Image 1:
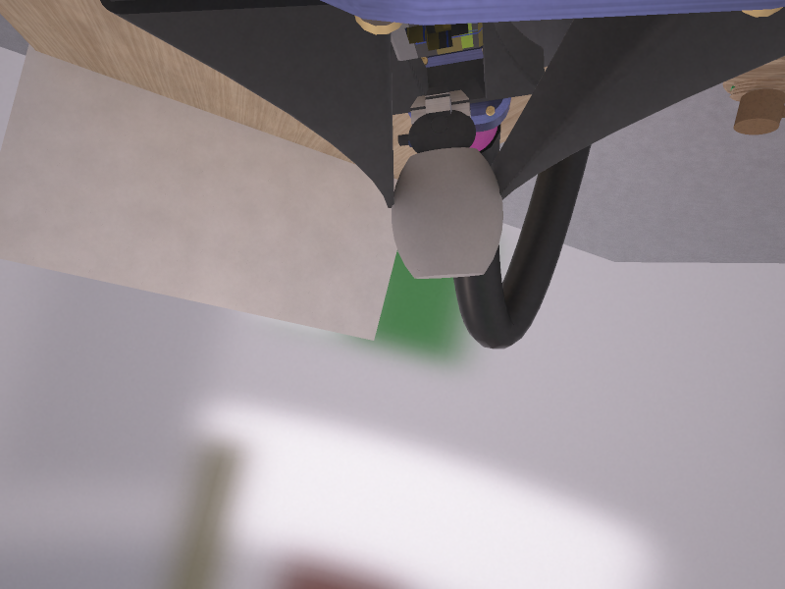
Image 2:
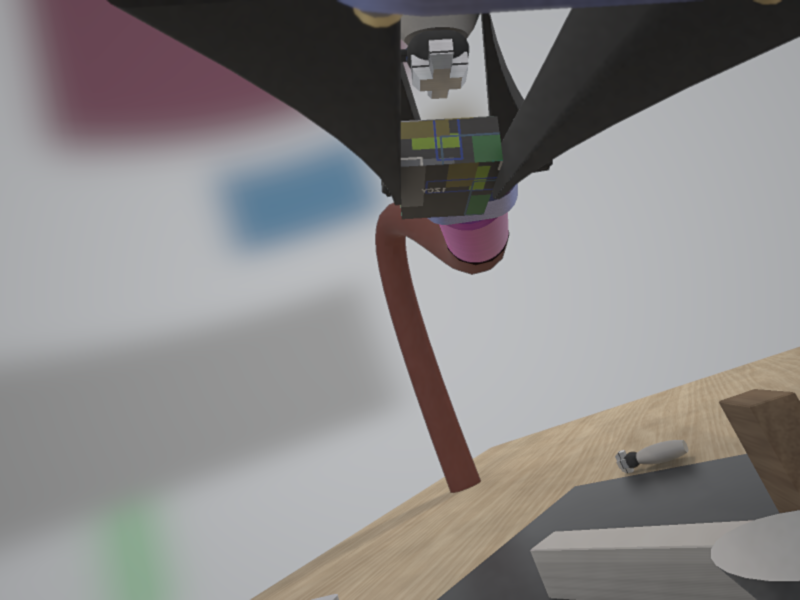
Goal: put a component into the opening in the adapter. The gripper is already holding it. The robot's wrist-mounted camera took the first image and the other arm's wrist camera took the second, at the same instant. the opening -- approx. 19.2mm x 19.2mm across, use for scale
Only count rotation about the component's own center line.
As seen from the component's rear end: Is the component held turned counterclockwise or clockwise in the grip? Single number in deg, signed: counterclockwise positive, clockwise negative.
12.5
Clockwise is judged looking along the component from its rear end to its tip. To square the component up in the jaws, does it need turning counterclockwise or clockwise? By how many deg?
12.5 degrees clockwise
